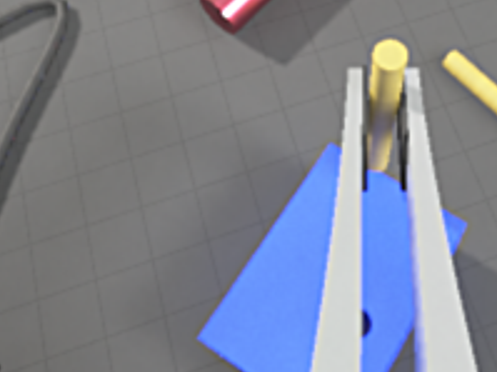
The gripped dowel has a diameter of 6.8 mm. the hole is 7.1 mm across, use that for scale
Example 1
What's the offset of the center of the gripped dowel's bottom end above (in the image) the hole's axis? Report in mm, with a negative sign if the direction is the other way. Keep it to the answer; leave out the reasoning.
40.5
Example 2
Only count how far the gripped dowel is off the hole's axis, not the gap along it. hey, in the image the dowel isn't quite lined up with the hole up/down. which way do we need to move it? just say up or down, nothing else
down
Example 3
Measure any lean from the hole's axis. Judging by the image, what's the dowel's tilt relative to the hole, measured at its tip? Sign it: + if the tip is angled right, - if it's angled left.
-2°
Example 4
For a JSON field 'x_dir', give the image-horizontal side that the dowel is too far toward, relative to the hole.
right
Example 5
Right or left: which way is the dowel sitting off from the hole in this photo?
right
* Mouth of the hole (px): (358, 323)
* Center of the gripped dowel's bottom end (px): (375, 160)
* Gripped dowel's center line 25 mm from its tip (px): (380, 124)
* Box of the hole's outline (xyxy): [344, 308, 372, 338]
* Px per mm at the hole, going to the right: 3.9
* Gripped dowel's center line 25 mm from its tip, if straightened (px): (376, 125)
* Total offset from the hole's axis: 40.7 mm
